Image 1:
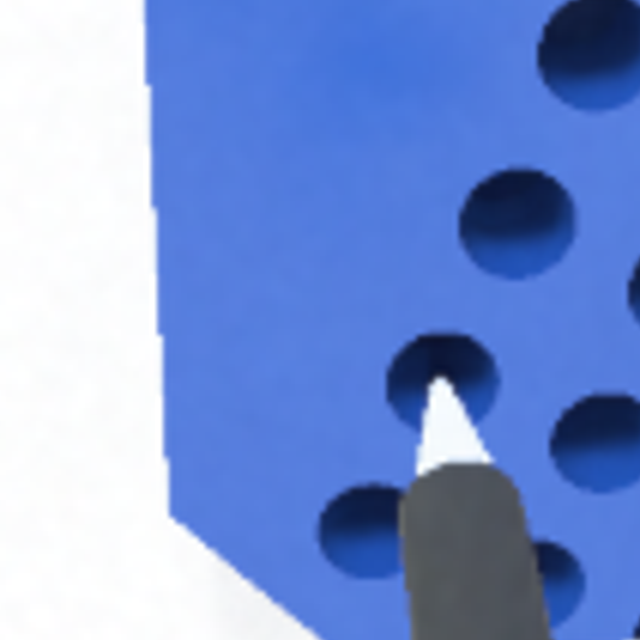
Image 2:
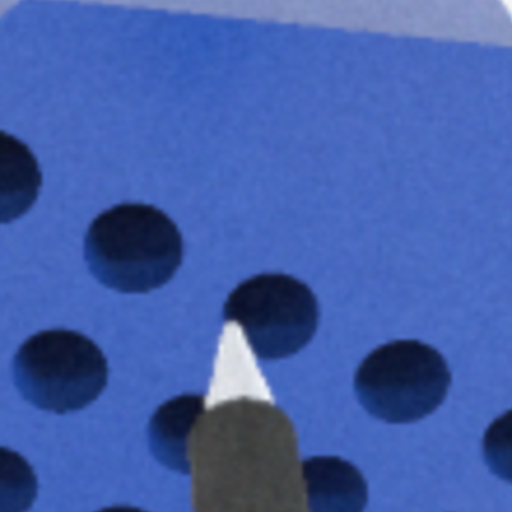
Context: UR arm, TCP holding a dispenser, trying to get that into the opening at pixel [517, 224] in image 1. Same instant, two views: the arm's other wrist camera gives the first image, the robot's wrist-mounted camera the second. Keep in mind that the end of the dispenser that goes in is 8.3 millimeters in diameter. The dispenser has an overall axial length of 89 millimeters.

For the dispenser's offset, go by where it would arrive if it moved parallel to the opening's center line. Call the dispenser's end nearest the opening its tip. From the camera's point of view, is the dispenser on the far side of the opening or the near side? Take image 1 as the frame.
The far side
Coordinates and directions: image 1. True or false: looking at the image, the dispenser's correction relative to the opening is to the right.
True
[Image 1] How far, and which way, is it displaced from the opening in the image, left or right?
10.7 mm left
